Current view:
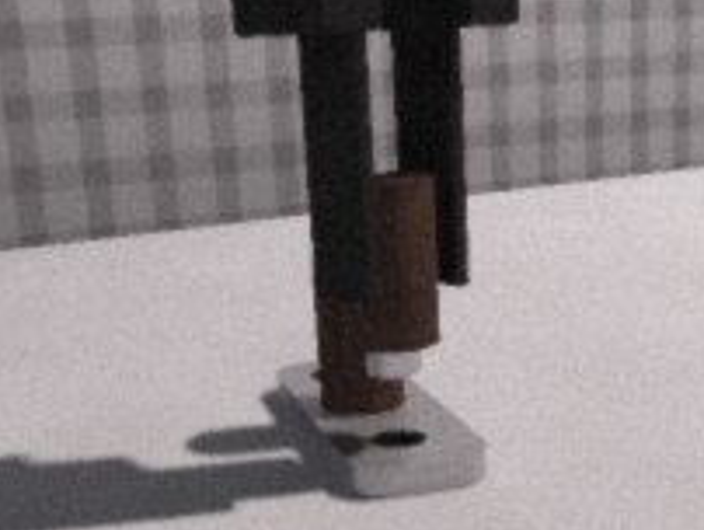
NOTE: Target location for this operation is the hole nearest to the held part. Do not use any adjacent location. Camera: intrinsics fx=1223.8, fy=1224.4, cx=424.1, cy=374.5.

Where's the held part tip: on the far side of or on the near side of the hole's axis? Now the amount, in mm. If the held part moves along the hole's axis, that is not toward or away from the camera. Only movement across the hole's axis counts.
Can't tell exactly from this view: somewhere between 4.0 mm to the near side and 6.0 mm to the far side. I'd look again from closer, or from another side.
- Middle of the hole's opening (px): [398, 438]
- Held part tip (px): [394, 370]
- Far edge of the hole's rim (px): [397, 429]
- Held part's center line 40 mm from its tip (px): [384, 189]
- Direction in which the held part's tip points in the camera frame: [0.05, 0.96, 0.27]
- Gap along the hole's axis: 15.9 mm
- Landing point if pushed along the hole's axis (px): [398, 438]
